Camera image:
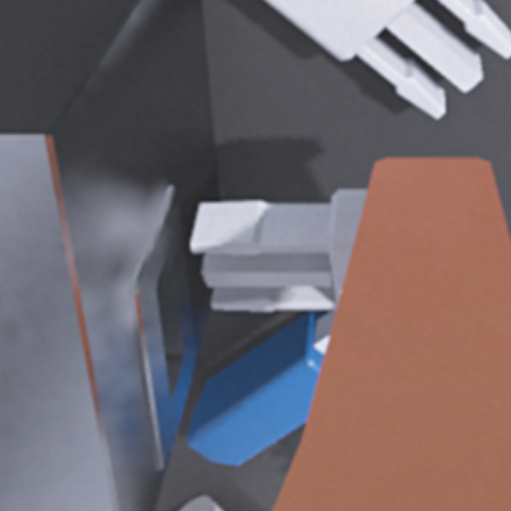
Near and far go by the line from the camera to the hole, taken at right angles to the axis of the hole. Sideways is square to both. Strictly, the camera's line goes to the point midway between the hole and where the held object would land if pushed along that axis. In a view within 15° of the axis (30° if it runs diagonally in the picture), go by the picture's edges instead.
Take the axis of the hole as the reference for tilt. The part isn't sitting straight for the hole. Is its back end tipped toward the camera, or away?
Toward

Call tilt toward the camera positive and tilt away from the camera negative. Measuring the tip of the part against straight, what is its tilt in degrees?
-2°

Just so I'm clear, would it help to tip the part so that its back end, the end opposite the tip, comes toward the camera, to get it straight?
No

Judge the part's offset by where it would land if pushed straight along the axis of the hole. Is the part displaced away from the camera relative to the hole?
Yes

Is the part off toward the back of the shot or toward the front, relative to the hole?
Toward the back

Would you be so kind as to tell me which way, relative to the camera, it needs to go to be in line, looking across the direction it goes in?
Toward the camera

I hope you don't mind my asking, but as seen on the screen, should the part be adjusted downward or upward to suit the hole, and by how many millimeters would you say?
Downward, 9.6 mm
